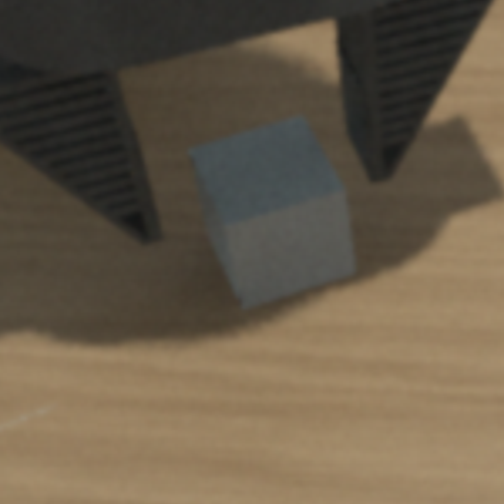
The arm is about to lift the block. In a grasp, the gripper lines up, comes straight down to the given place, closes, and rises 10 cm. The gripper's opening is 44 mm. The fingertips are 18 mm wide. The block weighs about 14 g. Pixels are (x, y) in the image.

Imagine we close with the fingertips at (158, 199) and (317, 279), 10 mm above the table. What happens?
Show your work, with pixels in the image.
Way in: clear.
The fingers overlap it by 14 mm from their tips.
Width at the pads: 32 mm
Once gripped, the pads press on it about 10° from head-on.
Weight: about 14 g
Center of mass: (273, 211), 9 mm horizontally from the middle of where it's gripped
The pads can hold that.
Answer: It's held firmly, and lifts cleanly.
